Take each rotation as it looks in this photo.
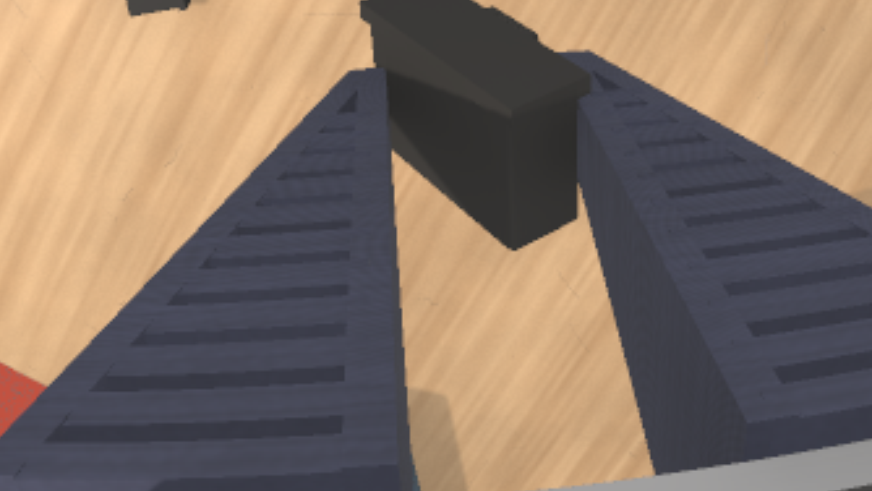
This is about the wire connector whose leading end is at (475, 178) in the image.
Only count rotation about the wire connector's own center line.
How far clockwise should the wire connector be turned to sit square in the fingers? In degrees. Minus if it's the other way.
30
